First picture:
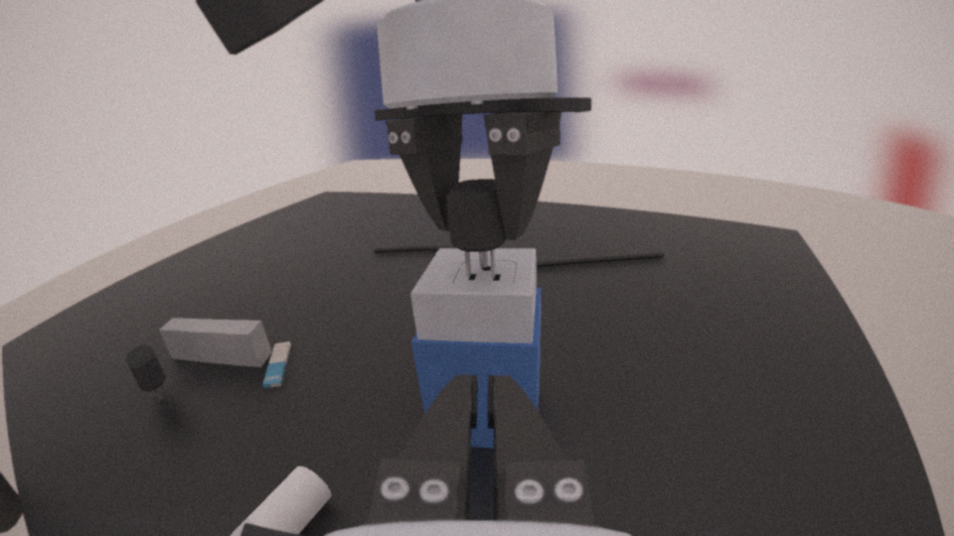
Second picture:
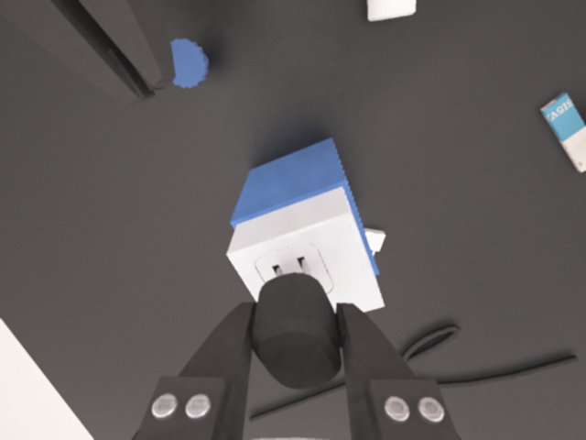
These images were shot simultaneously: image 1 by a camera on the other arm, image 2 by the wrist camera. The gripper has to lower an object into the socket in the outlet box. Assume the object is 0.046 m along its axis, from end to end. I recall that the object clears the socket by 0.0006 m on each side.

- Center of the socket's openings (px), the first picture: (485, 272)
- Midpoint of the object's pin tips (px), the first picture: (482, 270)
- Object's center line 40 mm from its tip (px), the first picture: (477, 196)
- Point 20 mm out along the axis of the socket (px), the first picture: (483, 237)
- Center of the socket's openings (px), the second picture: (294, 275)
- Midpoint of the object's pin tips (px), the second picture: (297, 276)
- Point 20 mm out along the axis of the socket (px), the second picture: (294, 306)
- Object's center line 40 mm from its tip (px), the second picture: (297, 348)
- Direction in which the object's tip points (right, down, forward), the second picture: [0.02, -0.50, 0.87]
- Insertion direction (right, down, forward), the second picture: [0.02, -0.50, 0.87]
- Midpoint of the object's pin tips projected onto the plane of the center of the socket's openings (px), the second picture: (297, 274)
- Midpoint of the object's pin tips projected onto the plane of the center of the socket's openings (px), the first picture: (482, 273)

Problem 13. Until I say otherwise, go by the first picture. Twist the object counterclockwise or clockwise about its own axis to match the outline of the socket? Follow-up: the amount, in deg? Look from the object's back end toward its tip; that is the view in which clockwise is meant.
Clockwise, 1°

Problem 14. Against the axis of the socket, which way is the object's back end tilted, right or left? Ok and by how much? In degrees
0°

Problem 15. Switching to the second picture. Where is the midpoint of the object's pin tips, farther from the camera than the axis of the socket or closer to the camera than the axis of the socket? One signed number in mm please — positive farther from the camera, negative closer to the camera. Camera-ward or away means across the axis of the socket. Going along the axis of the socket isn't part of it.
-0.9

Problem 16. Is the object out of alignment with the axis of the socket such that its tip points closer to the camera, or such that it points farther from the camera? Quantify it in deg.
0°
